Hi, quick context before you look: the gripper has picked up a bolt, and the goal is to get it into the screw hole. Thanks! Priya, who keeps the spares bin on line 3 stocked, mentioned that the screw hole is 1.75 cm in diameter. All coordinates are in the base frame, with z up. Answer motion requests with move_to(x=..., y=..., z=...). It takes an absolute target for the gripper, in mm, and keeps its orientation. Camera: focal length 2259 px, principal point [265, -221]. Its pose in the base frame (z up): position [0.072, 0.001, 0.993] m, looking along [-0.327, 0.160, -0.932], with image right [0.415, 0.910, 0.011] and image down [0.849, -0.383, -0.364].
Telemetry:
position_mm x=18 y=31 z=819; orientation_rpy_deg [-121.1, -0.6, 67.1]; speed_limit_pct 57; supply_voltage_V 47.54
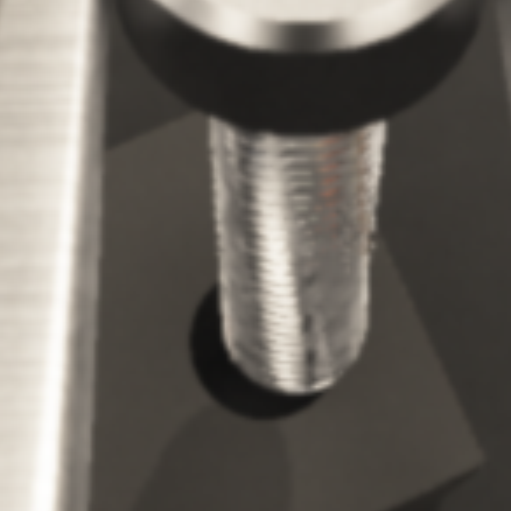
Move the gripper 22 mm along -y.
move_to(x=18, y=9, z=819)
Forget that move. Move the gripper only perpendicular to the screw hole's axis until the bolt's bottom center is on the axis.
move_to(x=17, y=28, z=819)
